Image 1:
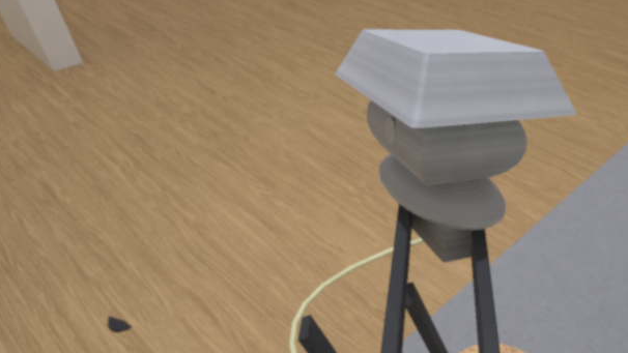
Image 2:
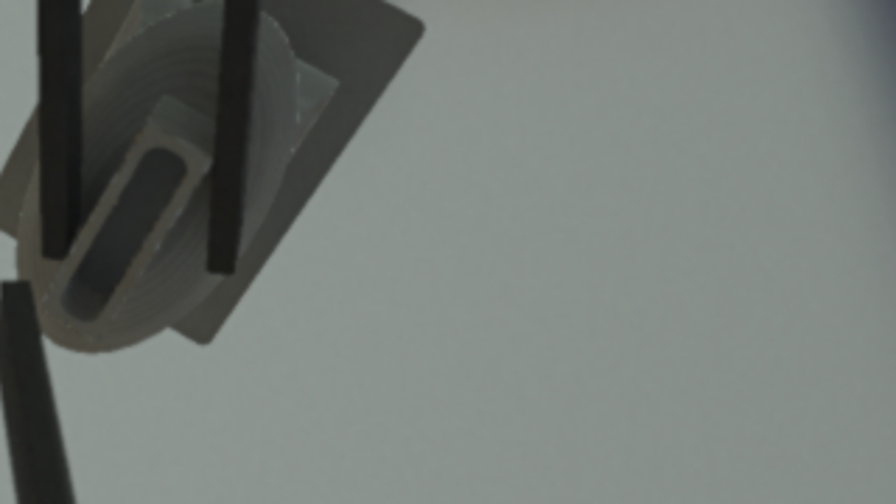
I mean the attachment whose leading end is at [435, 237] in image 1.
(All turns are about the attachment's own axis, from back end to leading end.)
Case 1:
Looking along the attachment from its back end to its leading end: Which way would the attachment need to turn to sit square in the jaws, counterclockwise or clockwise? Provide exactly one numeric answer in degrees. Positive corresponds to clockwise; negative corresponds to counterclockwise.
26
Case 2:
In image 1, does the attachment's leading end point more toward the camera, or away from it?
Away
